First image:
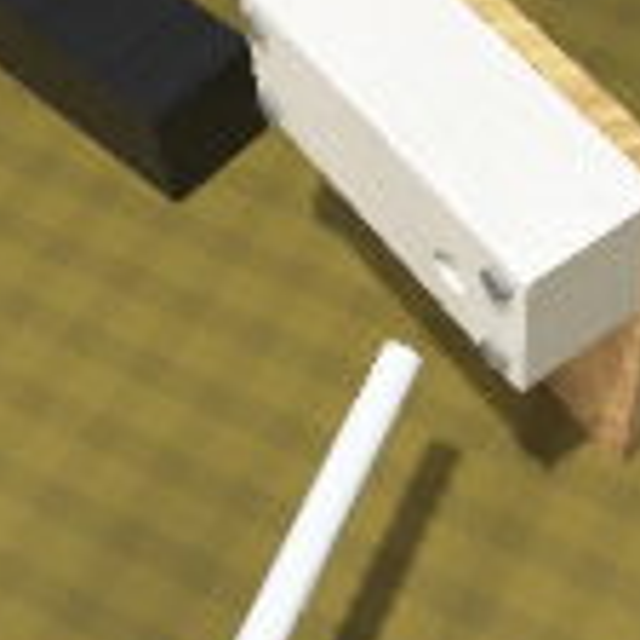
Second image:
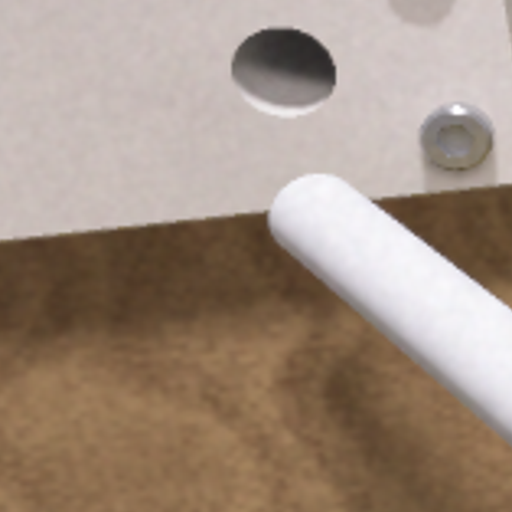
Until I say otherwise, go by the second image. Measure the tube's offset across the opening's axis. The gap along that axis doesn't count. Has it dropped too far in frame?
Yes

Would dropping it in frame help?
No

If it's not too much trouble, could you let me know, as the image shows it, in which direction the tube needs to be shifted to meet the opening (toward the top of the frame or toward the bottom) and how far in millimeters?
Toward the top of the frame, 9 mm

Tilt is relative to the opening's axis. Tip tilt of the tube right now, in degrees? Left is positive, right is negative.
+30.0°

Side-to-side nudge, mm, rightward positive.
-4 mm

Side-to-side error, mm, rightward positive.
4 mm
